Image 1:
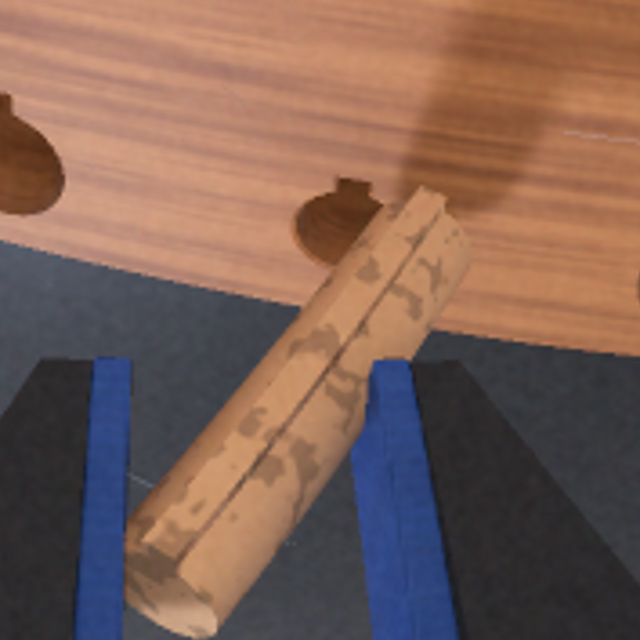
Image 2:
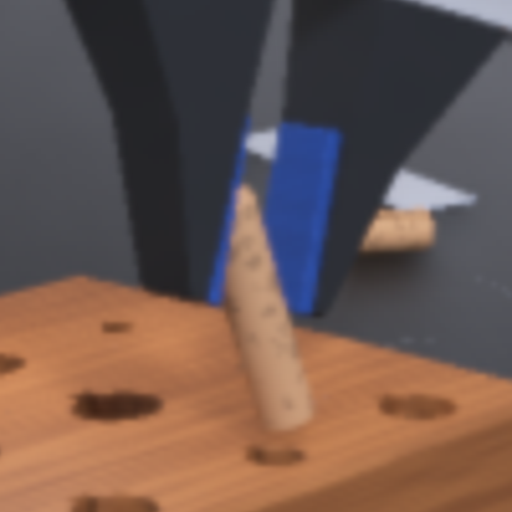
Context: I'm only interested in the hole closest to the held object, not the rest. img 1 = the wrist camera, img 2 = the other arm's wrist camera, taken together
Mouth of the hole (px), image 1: [347, 234]
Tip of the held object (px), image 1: [421, 243]
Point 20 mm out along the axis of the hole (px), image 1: [297, 427]
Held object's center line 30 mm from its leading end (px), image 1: [205, 533]
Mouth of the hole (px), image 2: [276, 455]
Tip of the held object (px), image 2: [286, 414]
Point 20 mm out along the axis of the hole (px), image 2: [272, 319]
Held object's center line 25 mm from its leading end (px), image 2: [242, 265]
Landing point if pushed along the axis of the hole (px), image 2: [286, 439]
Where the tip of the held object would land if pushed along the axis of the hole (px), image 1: [427, 210]
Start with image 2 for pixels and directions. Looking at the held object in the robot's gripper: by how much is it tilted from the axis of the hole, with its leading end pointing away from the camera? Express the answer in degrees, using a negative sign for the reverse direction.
13
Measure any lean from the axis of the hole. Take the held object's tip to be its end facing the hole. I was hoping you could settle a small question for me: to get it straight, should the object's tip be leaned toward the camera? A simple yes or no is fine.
Yes
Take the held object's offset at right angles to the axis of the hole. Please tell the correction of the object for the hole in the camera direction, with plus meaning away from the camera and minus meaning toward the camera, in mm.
-7.0 mm
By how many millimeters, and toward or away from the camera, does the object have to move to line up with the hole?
7.0 mm toward the camera.
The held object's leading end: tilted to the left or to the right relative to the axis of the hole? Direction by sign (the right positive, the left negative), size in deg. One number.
13
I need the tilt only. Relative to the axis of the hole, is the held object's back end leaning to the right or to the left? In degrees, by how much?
Left, 13°
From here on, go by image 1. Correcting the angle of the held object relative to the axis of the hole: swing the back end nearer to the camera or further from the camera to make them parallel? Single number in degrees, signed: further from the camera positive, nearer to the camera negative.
-1
